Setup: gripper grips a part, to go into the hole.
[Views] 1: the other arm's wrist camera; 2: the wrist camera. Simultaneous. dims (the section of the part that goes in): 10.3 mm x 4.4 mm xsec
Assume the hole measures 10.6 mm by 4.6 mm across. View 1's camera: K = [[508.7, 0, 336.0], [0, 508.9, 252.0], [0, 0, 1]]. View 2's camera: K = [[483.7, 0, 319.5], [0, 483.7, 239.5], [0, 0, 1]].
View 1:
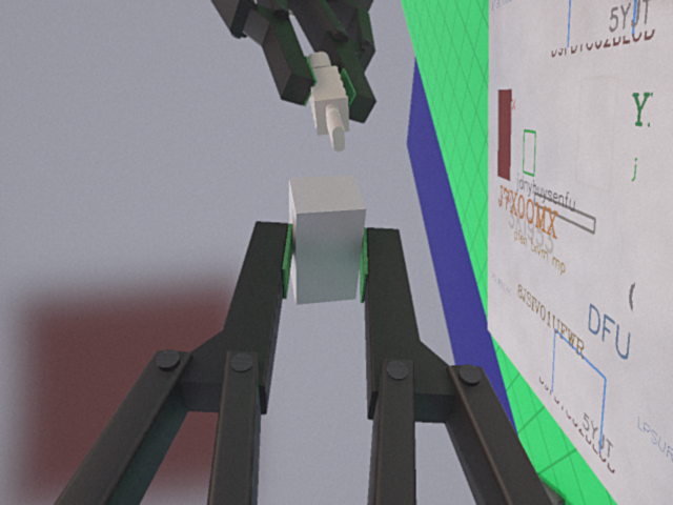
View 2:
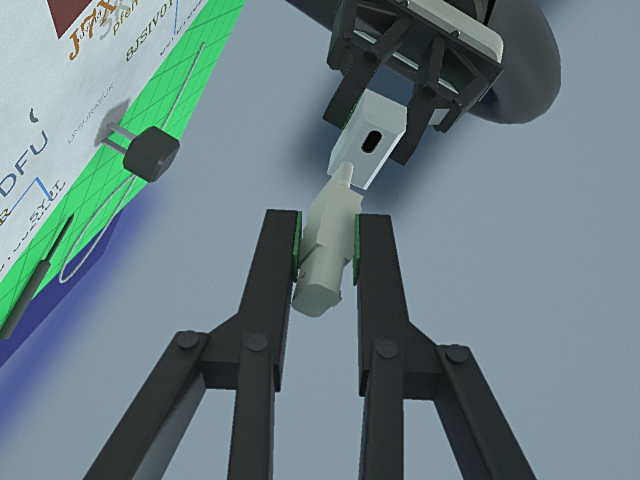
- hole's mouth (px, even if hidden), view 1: (321, 199)
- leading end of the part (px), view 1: (338, 139)
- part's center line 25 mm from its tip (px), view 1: (328, 105)
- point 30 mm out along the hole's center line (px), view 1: (307, 148)
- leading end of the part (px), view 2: (342, 171)
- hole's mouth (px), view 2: (371, 141)
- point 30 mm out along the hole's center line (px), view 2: (365, 191)
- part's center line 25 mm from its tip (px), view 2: (332, 219)
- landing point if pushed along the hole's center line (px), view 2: (351, 124)
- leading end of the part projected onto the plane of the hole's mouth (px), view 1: (356, 188)
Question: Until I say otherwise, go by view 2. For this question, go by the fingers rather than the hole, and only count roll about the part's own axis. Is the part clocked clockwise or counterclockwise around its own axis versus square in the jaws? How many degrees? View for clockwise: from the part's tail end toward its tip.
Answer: 28° clockwise
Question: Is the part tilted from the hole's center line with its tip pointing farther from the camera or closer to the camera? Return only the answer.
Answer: farther
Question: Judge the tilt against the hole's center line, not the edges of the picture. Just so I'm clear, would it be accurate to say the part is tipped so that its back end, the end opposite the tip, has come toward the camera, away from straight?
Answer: Yes
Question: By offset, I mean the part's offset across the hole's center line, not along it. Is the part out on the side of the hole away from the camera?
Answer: No
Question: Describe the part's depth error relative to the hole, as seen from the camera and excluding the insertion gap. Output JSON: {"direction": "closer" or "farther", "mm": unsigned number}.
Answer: {"direction": "closer", "mm": 6.6}
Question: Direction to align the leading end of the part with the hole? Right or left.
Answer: right
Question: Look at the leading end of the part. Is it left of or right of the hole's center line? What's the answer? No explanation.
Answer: left
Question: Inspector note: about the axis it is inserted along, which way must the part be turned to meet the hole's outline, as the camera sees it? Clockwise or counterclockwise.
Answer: counterclockwise
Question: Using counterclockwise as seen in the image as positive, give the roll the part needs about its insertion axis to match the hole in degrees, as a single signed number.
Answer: 7
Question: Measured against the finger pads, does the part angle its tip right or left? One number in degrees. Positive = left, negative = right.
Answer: -7
